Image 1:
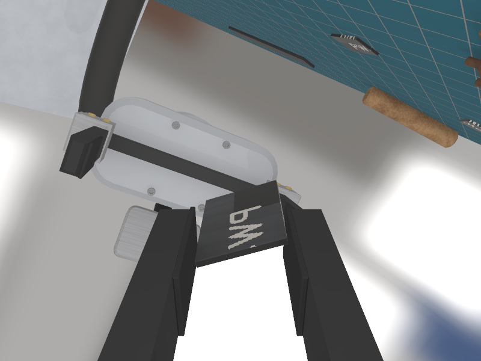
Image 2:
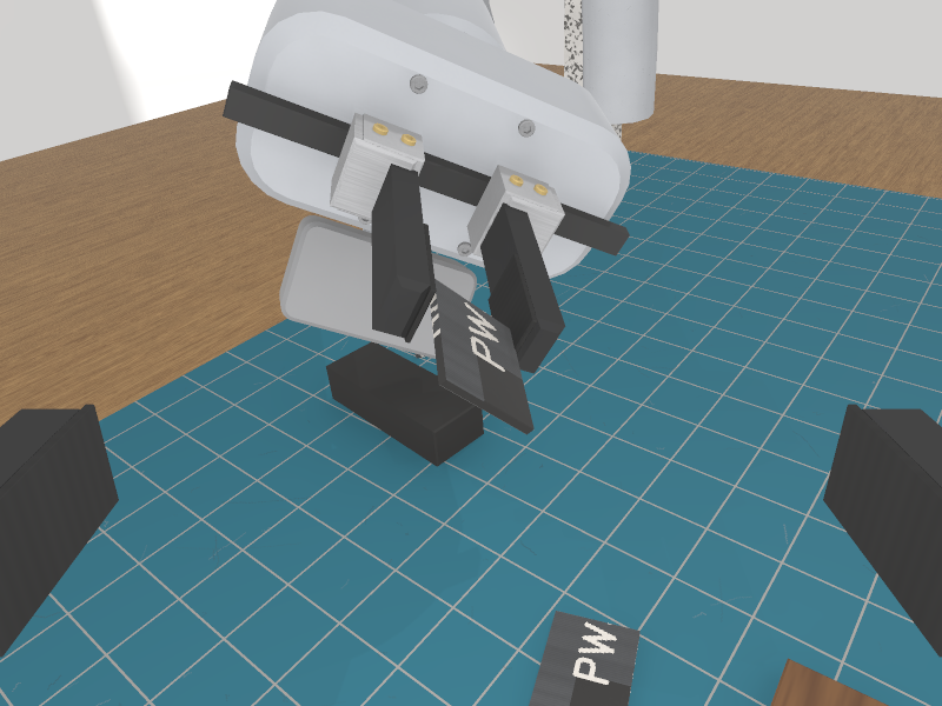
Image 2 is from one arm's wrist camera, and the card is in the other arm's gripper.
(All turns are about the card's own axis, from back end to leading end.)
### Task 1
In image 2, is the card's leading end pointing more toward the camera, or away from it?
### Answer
toward
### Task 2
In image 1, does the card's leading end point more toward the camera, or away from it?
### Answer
away
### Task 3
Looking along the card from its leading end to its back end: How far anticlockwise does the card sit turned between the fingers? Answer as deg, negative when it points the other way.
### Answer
-18
